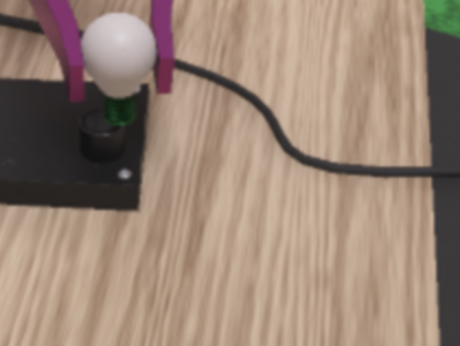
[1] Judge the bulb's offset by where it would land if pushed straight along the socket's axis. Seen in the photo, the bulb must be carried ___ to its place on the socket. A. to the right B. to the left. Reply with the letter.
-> B
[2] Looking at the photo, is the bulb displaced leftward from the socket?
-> No
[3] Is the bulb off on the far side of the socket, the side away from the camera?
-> No
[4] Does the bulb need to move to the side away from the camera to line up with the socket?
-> Yes
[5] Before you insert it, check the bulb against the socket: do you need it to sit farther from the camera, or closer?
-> Farther
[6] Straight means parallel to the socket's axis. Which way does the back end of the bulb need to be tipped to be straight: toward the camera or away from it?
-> The back end needs to be tipped toward the camera.
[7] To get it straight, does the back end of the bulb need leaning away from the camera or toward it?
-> Toward the camera
